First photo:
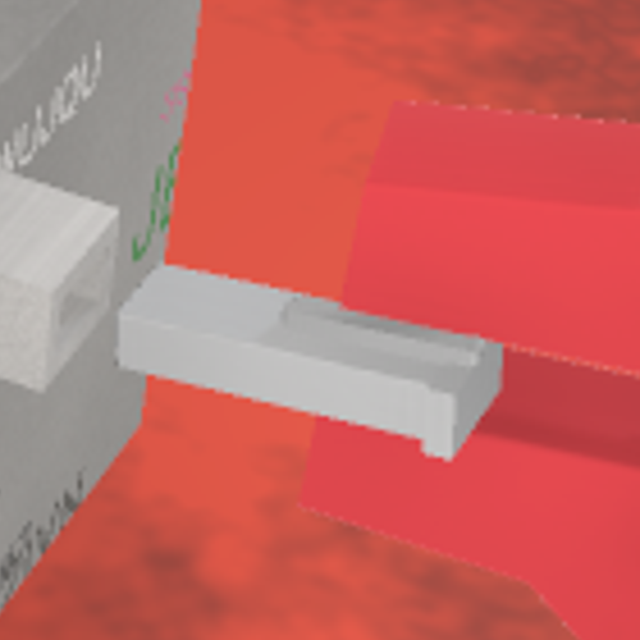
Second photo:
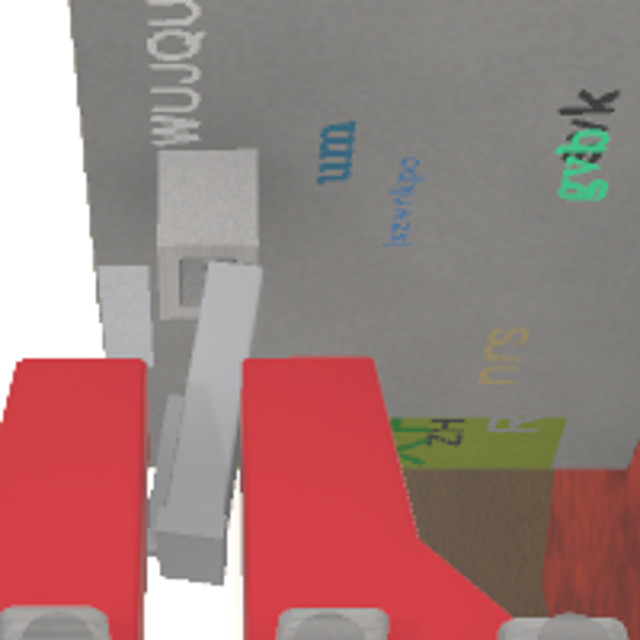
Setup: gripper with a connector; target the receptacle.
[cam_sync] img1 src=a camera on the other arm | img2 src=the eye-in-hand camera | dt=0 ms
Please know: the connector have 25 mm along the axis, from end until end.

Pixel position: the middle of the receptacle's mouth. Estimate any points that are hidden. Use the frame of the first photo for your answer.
(81, 300)
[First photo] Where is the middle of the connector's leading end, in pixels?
(136, 314)
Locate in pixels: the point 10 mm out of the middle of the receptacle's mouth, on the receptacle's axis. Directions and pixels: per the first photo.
(217, 348)
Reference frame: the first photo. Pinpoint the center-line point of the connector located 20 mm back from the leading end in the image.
(410, 377)
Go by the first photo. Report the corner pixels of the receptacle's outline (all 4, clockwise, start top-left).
(108, 243), (100, 301), (55, 358), (61, 299)
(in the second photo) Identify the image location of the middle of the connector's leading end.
(236, 284)
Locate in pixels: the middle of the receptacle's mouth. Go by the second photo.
(207, 283)
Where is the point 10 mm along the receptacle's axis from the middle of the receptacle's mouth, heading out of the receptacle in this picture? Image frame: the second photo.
(207, 384)
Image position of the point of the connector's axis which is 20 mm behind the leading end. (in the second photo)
(199, 503)
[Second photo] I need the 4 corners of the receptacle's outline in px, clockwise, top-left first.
(178, 257), (237, 257), (236, 307), (179, 308)
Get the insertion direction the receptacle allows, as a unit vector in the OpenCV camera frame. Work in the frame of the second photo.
[0.03, -0.86, 0.51]
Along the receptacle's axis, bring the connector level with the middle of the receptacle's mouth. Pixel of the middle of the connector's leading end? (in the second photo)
(236, 257)
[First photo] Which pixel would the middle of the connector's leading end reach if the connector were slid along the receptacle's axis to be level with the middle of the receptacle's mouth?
(100, 301)
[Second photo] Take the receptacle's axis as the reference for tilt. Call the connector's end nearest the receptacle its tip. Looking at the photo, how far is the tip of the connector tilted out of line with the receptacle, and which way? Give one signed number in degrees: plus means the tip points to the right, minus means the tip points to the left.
9°
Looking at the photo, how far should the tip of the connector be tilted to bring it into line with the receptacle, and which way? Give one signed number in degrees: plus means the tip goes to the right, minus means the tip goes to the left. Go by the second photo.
-9°
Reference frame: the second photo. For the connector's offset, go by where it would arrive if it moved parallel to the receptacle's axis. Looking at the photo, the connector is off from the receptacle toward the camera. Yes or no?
Yes
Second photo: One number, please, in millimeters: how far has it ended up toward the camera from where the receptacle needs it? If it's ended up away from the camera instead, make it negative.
+3.6 mm
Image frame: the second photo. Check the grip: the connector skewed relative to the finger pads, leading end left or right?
Right
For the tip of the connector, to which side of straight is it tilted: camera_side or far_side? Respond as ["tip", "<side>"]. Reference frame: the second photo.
["tip", "camera_side"]
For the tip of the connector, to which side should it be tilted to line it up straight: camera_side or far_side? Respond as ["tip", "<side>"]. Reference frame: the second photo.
["tip", "far_side"]
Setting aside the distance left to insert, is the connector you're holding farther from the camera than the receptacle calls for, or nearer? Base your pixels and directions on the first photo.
Farther
